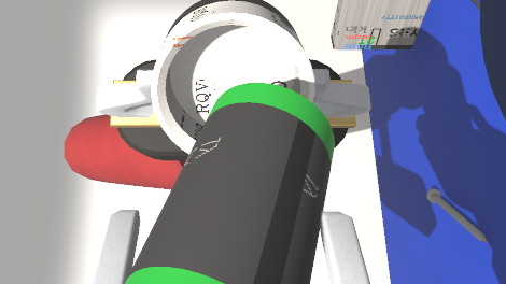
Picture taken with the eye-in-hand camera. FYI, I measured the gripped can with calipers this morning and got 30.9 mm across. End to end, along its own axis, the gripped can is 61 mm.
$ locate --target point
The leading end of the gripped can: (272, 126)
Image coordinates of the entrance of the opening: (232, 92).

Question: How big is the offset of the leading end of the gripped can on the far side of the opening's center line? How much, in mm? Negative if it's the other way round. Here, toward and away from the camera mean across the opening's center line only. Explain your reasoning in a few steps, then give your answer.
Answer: Leading end at (272, 126), opening at (232, 92)
Gap along the axis ≈ 10.1 mm
Pushed straight in, it lands at (268, 109)
Its miss has a component of 20.0 px farther from the camera
Scale that way ≈ 3.45 px/mm
Offset = 20.0 / 3.45 = 5.8 mm
Final answer: 5.8

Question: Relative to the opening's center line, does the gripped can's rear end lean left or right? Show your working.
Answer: Leading end at (272, 126)
30 mm back along its center line: (237, 230)
If it were straight, that would be at (287, 201)
The difference has a component of 52.6 px left
At about 5.12 px/mm, that's 52.6 / 5.12 = 10.3 mm
Its rear end leans asin(10.3 / 30) = 20° that way, so its leading end points right
Final answer: left

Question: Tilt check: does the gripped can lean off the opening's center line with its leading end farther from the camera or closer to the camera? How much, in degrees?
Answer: 16° closer

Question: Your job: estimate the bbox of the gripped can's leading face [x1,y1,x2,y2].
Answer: [221, 84, 326, 166]

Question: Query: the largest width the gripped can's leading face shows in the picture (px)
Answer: 110

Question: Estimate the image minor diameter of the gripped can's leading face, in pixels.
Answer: 76

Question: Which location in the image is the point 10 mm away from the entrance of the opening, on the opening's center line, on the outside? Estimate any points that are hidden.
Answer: (233, 109)
